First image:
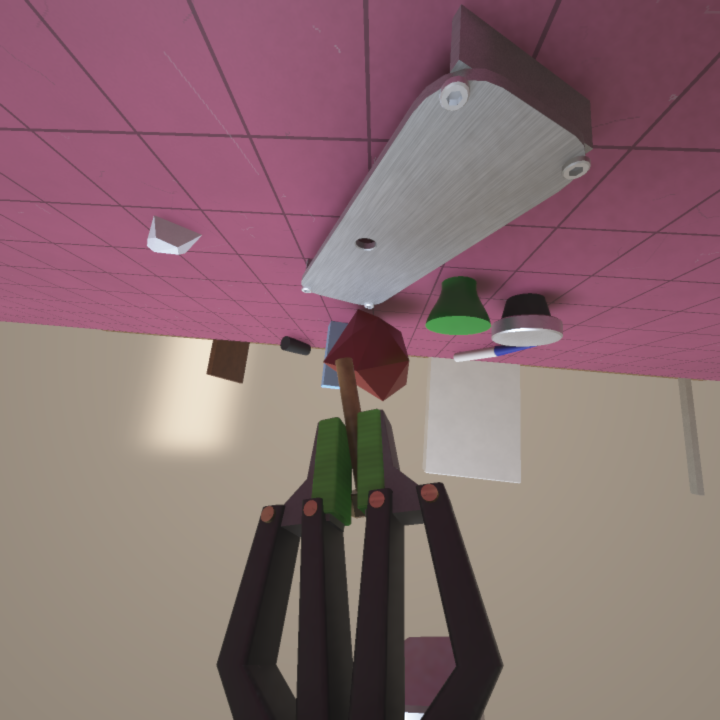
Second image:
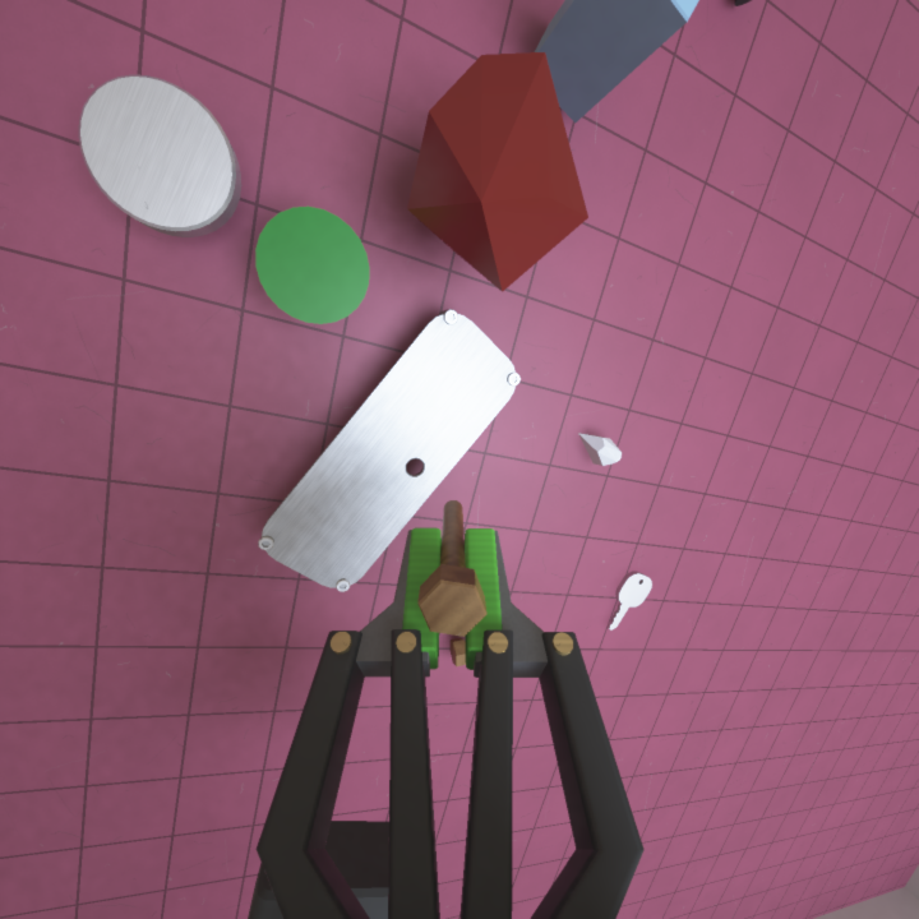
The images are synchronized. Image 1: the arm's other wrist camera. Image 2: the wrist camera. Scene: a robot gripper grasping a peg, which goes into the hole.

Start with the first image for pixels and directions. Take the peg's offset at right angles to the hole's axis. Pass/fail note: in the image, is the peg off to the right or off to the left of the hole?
Off to the left

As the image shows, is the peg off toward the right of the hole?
No

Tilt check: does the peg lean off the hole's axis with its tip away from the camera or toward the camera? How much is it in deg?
away, 5°

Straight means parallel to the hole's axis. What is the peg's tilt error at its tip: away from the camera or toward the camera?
The tip is off by 5° away from the camera.

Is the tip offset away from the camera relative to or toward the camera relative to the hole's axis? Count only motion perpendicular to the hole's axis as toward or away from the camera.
away
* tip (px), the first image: (343, 360)
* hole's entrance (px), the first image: (365, 244)
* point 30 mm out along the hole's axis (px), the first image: (359, 309)
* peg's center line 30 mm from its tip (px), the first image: (356, 434)
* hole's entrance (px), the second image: (415, 467)
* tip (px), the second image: (453, 508)
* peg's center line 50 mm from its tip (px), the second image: (452, 591)
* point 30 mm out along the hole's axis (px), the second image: (428, 488)
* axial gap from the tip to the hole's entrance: 0.0520 m
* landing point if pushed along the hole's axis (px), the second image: (424, 467)
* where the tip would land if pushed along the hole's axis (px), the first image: (356, 245)

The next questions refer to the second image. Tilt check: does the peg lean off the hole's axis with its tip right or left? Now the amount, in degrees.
right, 16°

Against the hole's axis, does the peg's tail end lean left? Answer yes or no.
yes
